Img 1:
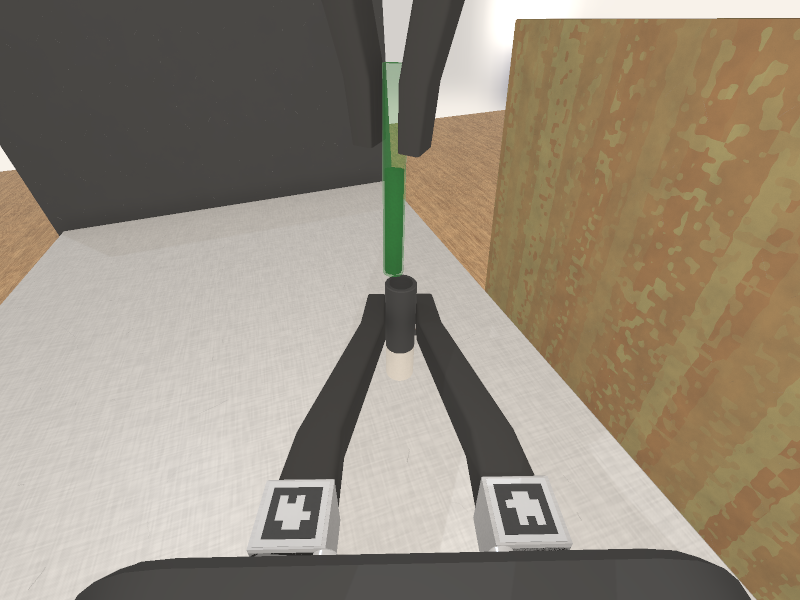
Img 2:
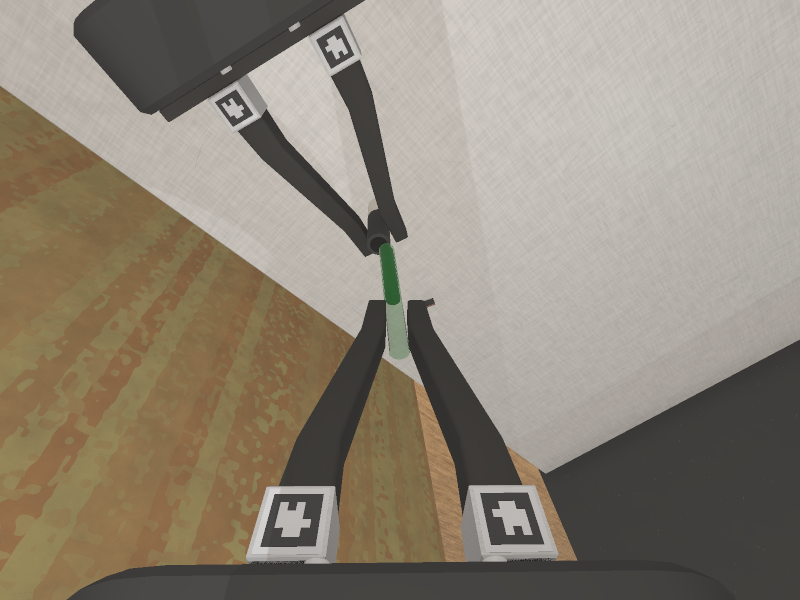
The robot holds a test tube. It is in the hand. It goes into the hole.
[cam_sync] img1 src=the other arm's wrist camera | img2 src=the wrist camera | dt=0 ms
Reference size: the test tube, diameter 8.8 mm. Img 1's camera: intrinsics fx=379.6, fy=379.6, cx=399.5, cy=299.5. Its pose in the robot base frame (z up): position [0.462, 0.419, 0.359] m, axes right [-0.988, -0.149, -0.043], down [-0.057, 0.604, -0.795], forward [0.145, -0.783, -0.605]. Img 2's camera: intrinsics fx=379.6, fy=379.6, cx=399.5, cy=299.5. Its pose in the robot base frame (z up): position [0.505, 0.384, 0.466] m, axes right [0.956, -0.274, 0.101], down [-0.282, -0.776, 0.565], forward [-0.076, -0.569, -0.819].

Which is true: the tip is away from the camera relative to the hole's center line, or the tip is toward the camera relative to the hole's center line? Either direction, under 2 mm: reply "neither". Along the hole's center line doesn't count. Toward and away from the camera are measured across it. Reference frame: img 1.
Away
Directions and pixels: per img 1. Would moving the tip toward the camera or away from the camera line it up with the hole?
Toward
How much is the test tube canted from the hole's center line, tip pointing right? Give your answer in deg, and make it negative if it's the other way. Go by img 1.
0
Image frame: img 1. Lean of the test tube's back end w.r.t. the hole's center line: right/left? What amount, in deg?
0 degrees
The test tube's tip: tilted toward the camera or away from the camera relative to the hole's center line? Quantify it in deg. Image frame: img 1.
Toward, 7 degrees
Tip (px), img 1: [393, 273]
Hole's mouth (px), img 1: [401, 282]
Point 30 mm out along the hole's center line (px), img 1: [402, 217]
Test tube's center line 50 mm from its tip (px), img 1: [394, 149]
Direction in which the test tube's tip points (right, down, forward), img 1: [-0.02, 0.87, 0.49]
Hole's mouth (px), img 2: [378, 244]
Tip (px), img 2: [386, 249]
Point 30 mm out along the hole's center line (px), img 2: [379, 272]
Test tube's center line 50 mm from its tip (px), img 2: [394, 309]
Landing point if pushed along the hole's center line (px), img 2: [386, 246]
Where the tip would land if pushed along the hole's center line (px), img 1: [393, 278]
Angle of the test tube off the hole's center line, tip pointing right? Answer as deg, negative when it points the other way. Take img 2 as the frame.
-3
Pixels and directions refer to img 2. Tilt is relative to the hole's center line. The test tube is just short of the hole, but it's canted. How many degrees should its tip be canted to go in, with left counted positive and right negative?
-3°
